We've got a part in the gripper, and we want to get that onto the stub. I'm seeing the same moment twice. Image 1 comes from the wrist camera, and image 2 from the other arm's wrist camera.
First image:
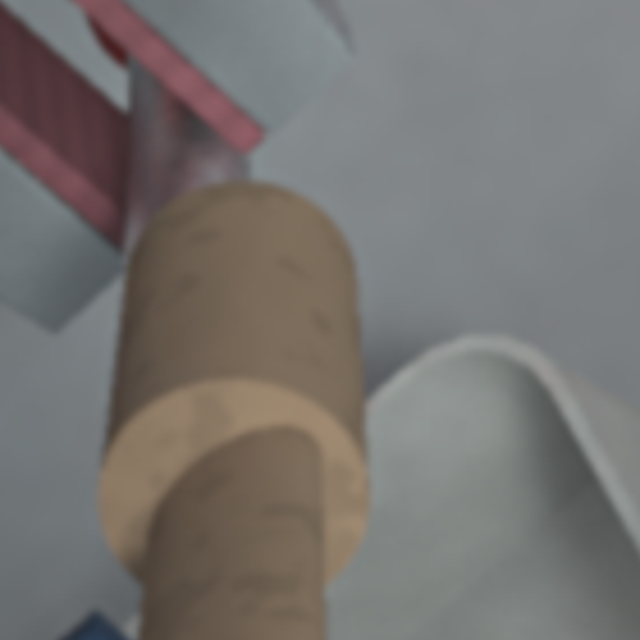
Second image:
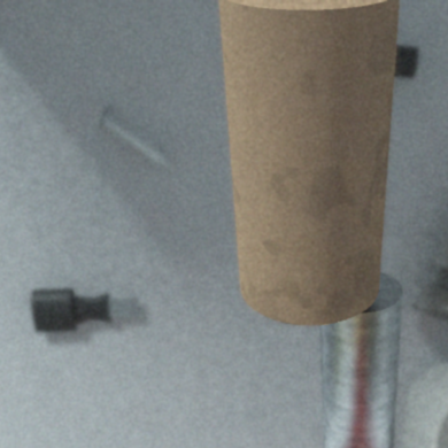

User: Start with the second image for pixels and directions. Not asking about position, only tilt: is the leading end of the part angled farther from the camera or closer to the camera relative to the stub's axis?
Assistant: Farther
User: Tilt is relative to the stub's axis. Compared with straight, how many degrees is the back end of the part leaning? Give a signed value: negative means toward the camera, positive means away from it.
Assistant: -2°
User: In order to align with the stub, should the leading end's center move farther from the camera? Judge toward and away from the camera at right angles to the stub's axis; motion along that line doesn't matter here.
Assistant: Yes
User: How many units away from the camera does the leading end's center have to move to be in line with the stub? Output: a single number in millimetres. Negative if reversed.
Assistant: 1.5
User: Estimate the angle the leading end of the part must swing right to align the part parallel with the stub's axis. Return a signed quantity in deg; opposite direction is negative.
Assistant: 2
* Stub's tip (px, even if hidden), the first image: [195, 348]
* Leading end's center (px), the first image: [240, 286]
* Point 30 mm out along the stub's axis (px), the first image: [205, 628]
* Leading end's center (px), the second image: [309, 287]
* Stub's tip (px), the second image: [360, 290]
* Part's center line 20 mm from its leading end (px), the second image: [309, 57]
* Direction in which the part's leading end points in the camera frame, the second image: [0.01, 0.79, 0.61]
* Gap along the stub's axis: 1.3 mm
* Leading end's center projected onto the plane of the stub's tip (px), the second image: [310, 299]
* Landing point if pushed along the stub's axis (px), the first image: [239, 277]
